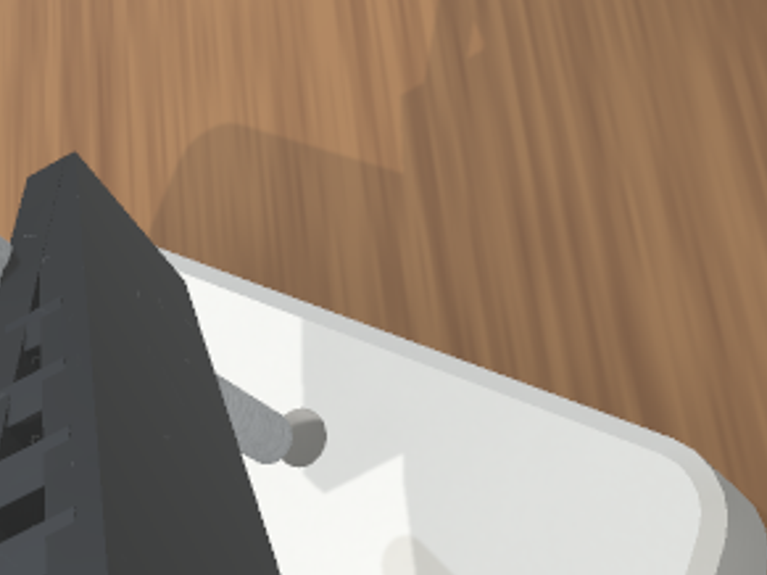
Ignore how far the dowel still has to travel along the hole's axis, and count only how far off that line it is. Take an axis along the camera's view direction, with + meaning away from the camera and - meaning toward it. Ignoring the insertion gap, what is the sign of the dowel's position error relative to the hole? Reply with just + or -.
-
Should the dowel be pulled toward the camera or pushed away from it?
pushed
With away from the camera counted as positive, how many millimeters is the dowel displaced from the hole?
-1.4 mm
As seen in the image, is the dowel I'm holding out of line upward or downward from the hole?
downward
